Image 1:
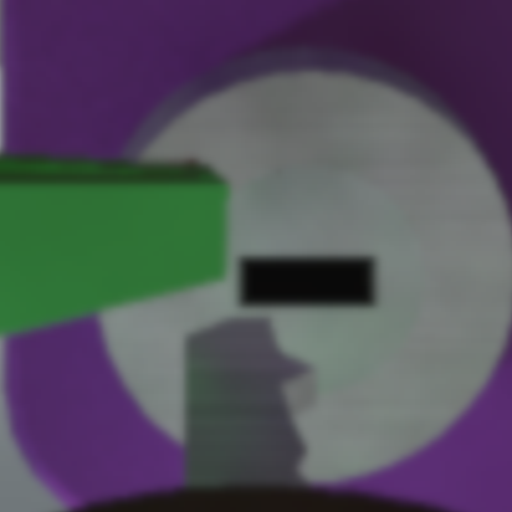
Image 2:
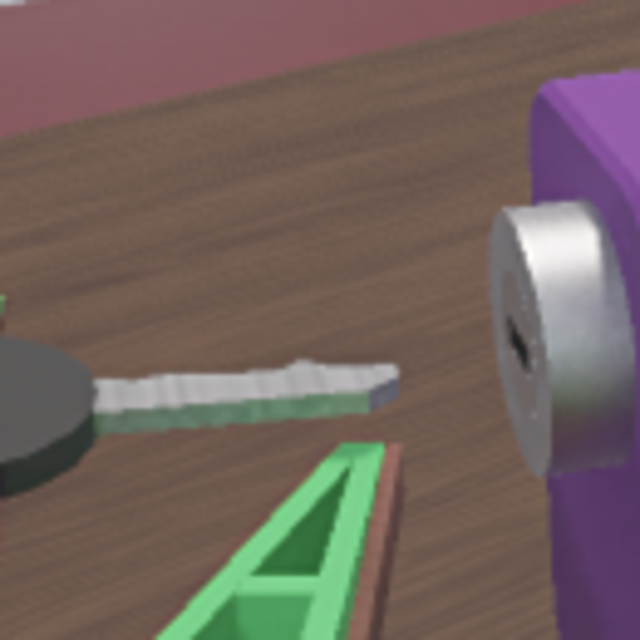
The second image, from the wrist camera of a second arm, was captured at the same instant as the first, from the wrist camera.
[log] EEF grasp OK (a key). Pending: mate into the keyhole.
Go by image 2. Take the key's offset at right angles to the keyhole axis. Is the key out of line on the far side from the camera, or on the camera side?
On the camera side, 3 mm.
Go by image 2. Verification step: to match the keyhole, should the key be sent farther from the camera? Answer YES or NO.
YES
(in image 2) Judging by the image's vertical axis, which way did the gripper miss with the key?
Down
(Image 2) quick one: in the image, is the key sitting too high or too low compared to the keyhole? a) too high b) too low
b
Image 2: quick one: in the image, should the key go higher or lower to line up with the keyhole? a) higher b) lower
a
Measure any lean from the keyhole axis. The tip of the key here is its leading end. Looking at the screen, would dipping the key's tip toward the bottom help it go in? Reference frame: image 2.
No
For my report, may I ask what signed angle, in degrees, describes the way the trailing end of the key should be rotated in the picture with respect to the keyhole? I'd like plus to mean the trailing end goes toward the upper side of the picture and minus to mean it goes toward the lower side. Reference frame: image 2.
-3.8°
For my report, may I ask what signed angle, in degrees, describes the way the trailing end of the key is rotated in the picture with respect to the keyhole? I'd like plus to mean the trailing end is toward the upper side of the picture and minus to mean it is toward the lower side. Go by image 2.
+3.8°
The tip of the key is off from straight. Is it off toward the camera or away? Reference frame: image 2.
away
